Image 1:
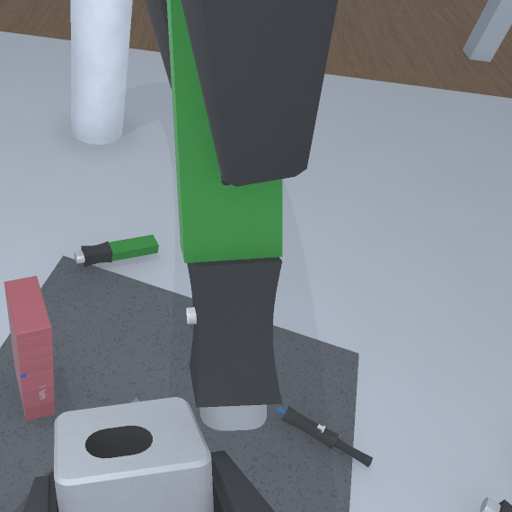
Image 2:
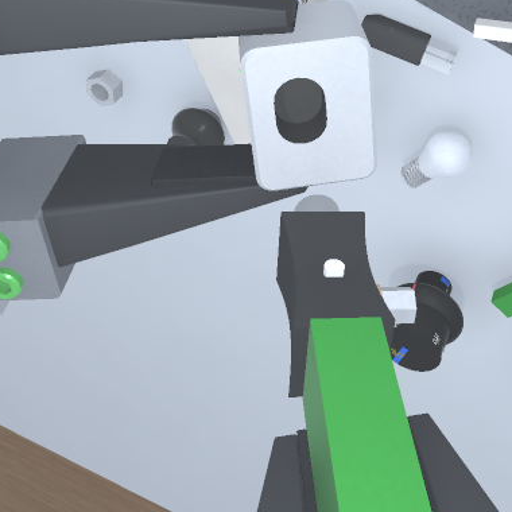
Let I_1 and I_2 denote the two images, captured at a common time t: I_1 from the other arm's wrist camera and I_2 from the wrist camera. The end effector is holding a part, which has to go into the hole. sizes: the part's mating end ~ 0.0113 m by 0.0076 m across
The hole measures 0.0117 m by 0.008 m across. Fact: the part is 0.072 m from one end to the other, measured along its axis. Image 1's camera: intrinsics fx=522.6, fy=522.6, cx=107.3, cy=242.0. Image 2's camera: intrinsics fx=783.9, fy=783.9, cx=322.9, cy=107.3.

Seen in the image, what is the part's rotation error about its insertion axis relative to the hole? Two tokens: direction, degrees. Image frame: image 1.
clockwise 9
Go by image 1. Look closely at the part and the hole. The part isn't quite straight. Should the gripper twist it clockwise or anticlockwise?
anticlockwise
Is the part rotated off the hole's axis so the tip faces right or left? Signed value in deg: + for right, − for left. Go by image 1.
0
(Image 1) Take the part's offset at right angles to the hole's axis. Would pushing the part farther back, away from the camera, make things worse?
Yes
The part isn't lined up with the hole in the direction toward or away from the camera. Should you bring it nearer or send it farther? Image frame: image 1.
Nearer
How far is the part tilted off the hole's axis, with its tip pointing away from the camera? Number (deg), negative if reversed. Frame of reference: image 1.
0
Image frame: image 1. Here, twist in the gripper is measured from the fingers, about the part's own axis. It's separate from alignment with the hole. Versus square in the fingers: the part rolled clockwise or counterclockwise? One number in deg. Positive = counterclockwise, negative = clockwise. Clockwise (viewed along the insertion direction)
-9
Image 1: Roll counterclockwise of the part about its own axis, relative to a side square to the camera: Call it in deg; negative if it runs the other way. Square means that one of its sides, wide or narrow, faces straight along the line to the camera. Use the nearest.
8
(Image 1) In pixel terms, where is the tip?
(233, 417)
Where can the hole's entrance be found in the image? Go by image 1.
(118, 441)
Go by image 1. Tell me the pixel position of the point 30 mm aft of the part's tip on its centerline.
(228, 253)
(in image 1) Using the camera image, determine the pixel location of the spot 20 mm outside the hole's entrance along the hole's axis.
(108, 334)
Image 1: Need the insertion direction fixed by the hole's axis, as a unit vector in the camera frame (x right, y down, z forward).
[0.09, 0.96, 0.27]
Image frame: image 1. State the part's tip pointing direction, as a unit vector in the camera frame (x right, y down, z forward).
[0.09, 0.96, 0.27]
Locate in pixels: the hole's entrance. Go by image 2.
(300, 111)
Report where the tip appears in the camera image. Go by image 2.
(315, 221)
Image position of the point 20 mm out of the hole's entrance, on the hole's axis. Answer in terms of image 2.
(315, 183)
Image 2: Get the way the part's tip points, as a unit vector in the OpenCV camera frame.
[-0.12, -0.47, 0.87]
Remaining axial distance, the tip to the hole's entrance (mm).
1.3 mm
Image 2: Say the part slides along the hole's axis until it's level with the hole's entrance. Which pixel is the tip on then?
(314, 216)
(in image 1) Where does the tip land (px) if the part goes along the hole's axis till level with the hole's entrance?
(233, 423)
